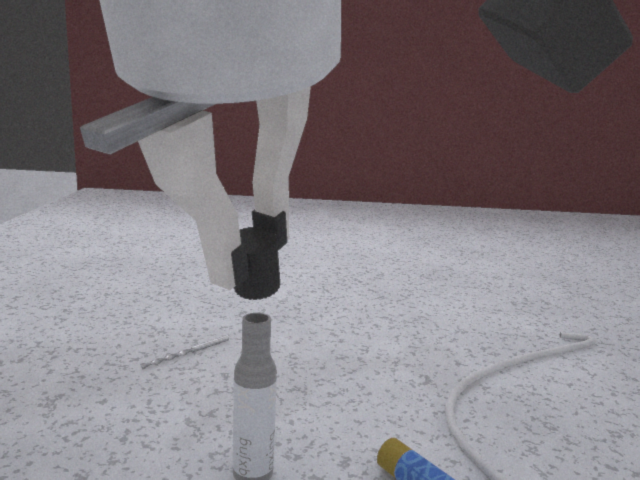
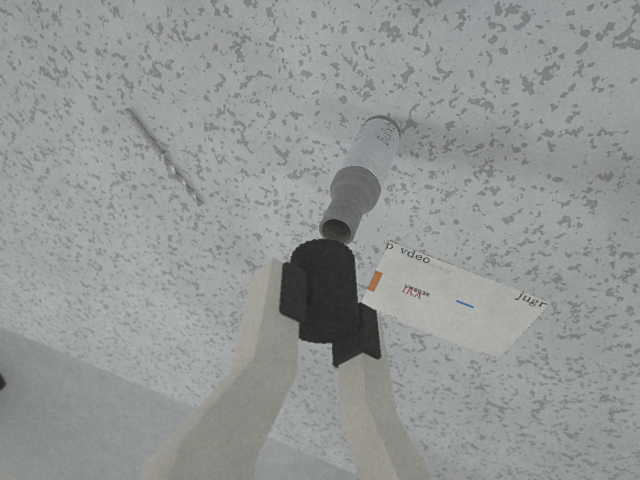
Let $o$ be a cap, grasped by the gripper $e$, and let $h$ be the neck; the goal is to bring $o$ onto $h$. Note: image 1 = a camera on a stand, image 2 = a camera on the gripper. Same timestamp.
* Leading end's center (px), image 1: [257, 285]
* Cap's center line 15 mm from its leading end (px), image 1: [253, 254]
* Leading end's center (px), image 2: [322, 260]
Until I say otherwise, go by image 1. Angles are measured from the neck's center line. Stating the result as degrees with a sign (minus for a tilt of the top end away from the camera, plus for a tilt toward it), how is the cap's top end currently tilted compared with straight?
+18°
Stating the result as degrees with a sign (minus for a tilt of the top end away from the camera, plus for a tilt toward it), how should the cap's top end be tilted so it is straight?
-18°
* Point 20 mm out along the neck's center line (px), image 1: [258, 271]
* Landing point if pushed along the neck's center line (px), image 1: [256, 317]
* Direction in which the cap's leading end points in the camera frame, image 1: [0.02, 0.83, 0.55]
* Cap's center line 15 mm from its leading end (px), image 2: [322, 303]
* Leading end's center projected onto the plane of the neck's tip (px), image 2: [335, 232]
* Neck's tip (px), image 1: [256, 317]
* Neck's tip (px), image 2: [336, 231]
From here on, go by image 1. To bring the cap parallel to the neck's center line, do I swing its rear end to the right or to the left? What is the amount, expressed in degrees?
Right, 6 degrees
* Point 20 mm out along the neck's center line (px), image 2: [317, 273]
